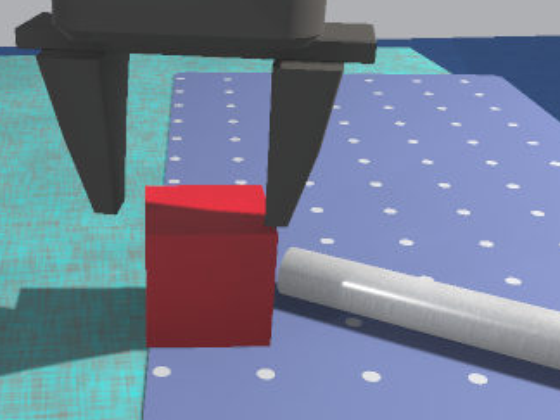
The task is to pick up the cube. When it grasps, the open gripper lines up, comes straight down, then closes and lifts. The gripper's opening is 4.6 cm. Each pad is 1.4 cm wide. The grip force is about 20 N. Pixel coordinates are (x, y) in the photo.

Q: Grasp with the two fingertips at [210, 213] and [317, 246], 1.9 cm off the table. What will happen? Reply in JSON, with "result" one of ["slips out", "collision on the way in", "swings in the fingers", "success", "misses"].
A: {"result": "slips out"}
